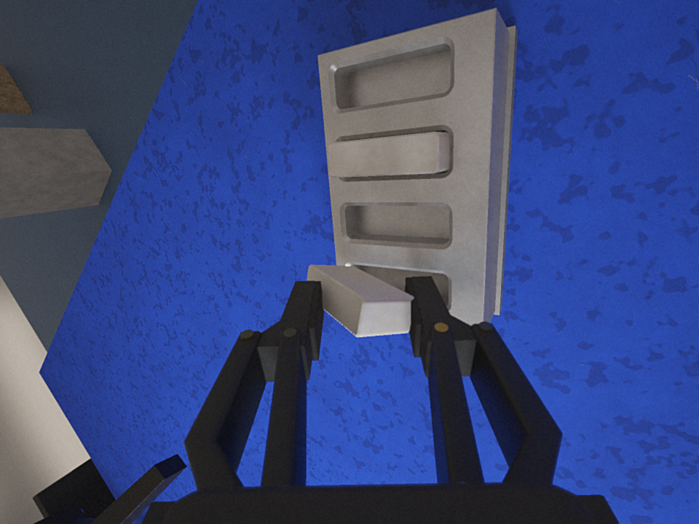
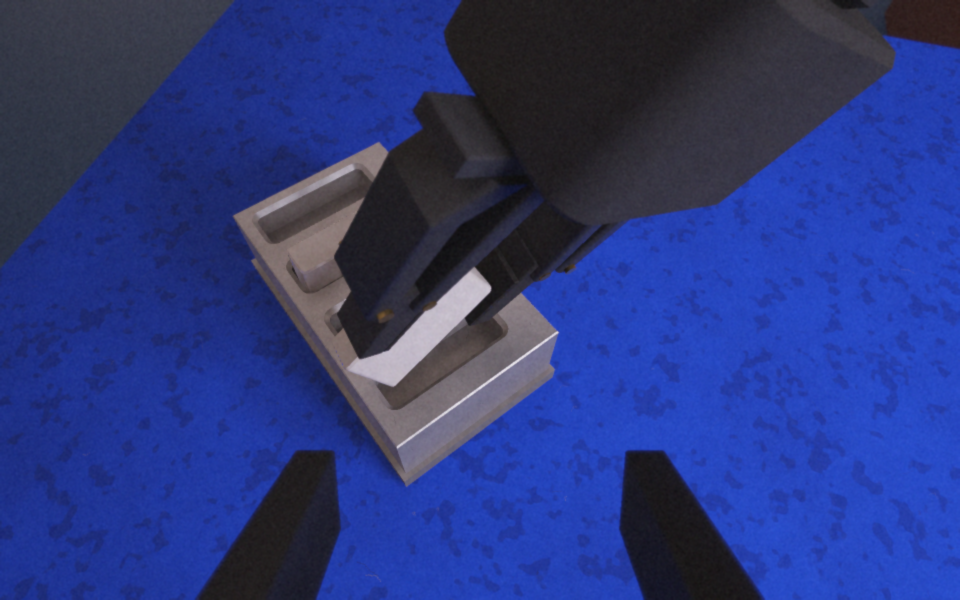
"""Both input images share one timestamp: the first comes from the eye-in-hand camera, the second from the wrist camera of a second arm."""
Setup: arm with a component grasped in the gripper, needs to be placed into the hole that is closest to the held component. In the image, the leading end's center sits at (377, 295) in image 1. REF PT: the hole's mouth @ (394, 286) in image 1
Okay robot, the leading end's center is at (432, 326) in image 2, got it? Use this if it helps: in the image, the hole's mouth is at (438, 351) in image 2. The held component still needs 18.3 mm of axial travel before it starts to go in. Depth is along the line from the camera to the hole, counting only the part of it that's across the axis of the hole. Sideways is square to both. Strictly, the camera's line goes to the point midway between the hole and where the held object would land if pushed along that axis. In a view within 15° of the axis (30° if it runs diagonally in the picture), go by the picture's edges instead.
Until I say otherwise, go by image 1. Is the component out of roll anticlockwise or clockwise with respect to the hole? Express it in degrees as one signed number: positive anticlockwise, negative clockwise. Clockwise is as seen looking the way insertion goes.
-5
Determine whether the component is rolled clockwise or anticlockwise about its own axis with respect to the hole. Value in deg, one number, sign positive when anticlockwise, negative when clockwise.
-5
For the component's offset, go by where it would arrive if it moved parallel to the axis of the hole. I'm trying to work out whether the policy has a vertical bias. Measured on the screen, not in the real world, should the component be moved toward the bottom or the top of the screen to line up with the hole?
Bottom
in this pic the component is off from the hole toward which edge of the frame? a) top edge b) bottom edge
a
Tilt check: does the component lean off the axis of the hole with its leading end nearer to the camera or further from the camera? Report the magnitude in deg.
nearer, 13°
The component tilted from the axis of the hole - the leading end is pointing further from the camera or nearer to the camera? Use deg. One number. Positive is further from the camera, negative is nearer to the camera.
-13
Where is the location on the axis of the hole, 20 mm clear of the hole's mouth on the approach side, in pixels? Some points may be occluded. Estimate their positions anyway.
(376, 300)
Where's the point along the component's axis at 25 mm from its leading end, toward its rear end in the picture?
(329, 296)
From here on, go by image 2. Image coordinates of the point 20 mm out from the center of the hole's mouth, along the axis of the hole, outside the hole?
(436, 327)
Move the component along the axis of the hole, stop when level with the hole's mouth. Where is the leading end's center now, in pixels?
(435, 348)
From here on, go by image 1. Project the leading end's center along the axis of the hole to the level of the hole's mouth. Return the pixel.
(393, 282)
